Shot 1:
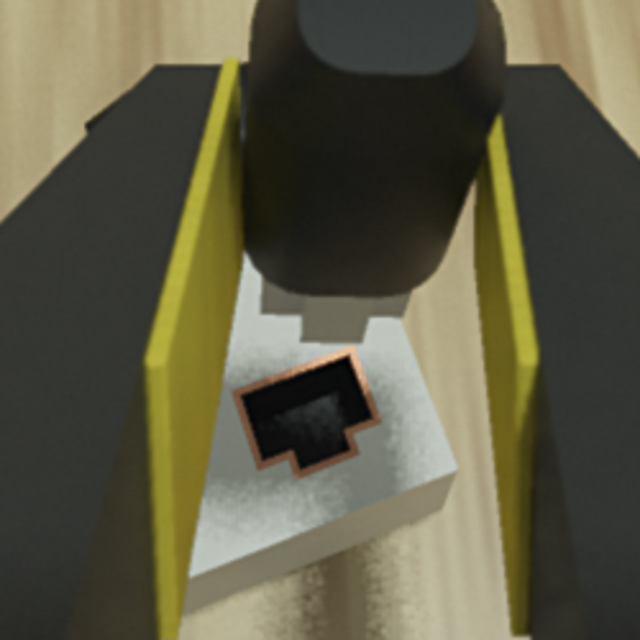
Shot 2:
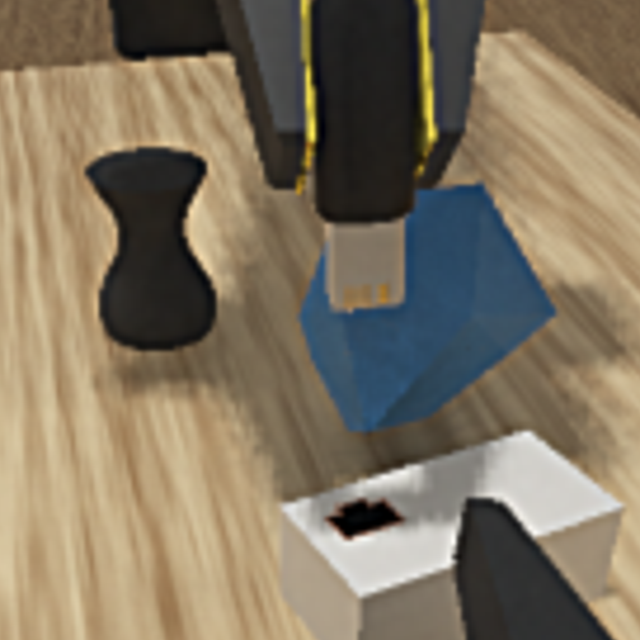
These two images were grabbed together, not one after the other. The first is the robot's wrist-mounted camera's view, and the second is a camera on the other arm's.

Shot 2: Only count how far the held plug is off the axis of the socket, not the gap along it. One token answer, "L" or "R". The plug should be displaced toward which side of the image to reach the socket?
R
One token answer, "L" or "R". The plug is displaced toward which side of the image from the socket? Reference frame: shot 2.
L
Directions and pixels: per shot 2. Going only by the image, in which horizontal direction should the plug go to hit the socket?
Rightward
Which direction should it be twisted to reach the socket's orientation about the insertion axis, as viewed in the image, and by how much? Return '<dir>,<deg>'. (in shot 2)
counterclockwise,21
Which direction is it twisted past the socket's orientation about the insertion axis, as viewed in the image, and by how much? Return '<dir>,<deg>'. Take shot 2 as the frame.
clockwise,21
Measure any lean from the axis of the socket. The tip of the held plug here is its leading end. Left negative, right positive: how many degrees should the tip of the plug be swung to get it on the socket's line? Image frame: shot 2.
-3°
